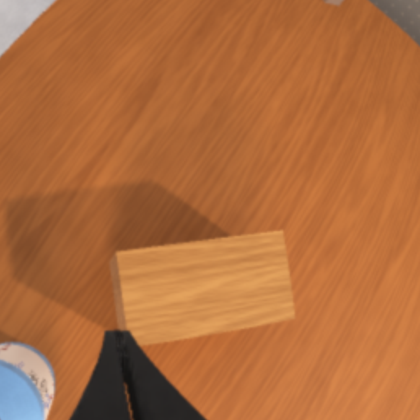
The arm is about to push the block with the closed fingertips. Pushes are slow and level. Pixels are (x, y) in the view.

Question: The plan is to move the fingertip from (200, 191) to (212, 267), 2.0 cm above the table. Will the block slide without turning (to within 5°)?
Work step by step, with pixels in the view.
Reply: In the view, it goes mostly down.
The center of mass is at (195, 288). Projected to the push's height, it's at (190, 288).
The push's line passes right of the center of mass.
Pushing down, right of the center of mass, turns it clockwise.
Answer: No.
